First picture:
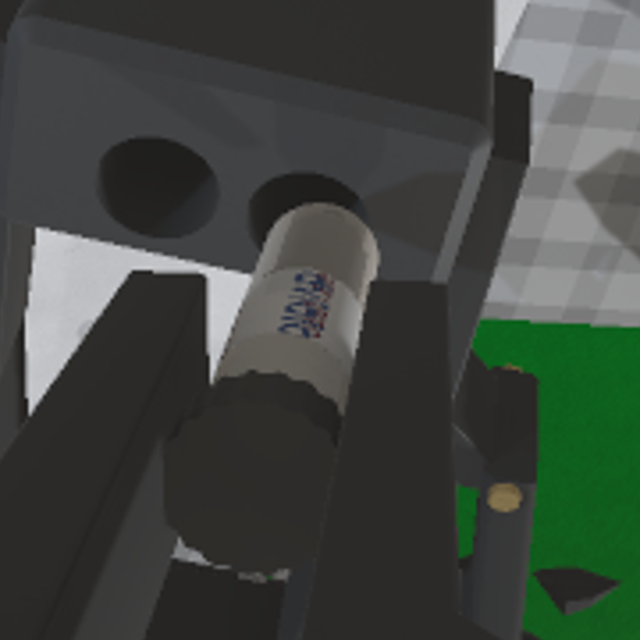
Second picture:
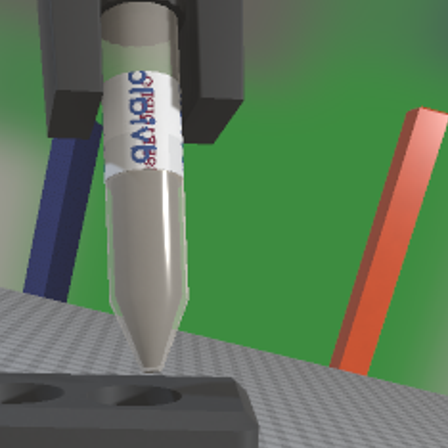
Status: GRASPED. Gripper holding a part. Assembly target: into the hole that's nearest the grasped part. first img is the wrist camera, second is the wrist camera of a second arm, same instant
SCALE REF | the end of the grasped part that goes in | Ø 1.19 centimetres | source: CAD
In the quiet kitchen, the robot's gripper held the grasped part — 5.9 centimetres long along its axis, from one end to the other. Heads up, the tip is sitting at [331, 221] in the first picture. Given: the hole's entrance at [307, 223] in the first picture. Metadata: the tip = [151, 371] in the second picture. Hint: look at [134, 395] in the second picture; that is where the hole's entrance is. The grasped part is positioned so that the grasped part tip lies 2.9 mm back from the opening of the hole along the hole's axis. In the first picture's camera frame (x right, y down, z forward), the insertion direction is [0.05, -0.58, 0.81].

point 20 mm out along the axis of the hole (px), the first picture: [285, 340]
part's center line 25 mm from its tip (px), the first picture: [305, 311]
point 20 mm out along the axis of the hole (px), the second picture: [135, 256]
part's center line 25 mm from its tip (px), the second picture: [145, 207]
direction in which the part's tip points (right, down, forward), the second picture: [0.04, 1.00, -0.04]
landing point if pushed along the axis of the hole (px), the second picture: [151, 390]
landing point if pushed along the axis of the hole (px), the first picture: [334, 206]
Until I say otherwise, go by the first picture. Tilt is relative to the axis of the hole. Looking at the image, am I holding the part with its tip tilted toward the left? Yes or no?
No
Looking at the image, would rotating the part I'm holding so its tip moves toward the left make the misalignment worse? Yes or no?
No
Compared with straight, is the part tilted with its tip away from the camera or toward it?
It's tilted with its tip away from the camera.
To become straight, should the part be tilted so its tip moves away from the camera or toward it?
It should be tilted so its tip moves toward the camera.
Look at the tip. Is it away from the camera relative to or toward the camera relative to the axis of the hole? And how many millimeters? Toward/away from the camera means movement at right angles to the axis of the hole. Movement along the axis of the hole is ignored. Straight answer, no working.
toward, 3 mm
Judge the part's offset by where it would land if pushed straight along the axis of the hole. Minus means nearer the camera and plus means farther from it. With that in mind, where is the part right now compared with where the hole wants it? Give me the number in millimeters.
-3 mm
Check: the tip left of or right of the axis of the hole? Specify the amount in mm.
right, 3 mm
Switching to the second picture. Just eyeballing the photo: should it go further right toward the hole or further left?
It should go further left.
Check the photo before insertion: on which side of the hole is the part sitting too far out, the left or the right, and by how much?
The right, 3 mm
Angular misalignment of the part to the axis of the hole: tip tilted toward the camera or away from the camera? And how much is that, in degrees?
toward, 17°
